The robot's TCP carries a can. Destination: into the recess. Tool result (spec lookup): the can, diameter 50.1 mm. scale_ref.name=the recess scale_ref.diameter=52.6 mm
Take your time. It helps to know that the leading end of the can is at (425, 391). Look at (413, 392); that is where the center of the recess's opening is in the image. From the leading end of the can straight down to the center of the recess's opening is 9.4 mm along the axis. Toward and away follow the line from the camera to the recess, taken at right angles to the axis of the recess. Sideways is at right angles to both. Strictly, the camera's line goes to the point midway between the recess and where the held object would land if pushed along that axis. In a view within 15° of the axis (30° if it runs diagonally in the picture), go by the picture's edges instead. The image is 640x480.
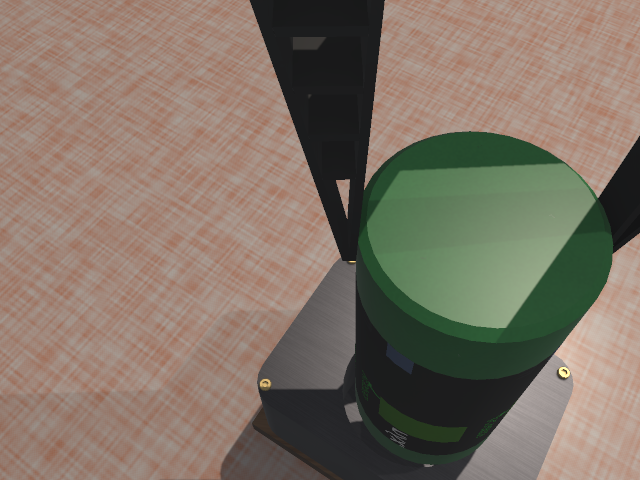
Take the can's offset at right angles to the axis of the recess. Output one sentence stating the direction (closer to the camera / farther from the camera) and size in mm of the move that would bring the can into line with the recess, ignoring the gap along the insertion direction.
Move it 0.8 mm farther from the camera.

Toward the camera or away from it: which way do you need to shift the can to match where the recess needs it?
Away

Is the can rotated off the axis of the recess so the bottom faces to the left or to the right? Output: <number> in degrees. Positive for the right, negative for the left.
3

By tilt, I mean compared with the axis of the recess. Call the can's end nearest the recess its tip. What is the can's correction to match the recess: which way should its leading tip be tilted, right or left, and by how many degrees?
Left, 3 degrees

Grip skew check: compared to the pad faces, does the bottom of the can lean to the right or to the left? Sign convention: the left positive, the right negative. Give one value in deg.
-3
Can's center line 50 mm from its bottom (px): (444, 336)
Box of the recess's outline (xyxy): [343, 326, 485, 466]
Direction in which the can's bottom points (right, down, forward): [0.05, 0.53, 0.85]
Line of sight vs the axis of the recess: 19 degrees
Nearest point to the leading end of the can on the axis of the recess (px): (417, 384)
